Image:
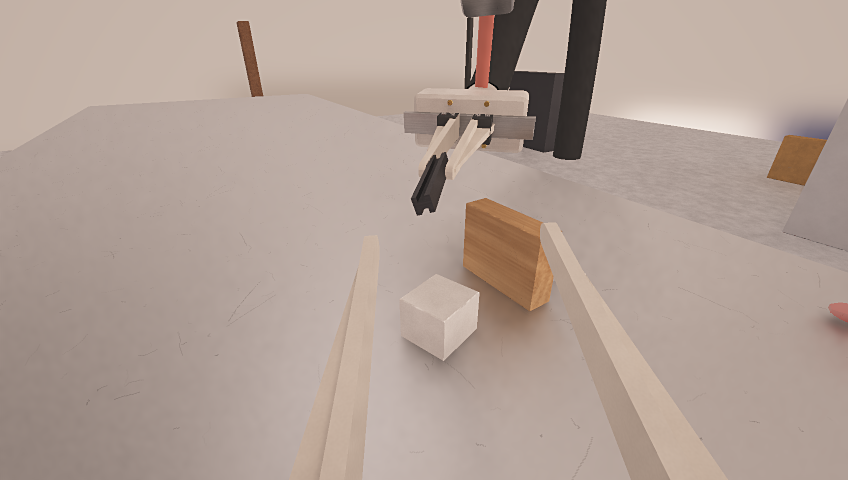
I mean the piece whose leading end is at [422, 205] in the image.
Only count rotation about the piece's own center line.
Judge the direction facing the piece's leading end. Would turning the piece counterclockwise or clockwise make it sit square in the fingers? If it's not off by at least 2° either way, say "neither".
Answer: clockwise

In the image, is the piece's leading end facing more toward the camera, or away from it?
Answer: toward

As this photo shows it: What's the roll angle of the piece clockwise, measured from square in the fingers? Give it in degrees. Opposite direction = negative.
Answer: -17.2

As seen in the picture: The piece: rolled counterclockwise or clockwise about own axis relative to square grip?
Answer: counterclockwise
